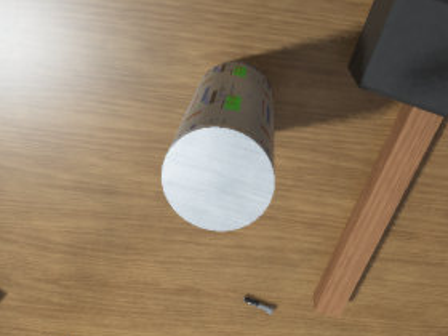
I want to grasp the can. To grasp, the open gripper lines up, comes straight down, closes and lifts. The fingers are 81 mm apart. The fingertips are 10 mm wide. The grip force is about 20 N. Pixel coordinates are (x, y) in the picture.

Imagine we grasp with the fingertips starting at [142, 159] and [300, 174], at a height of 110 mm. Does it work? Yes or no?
Yes
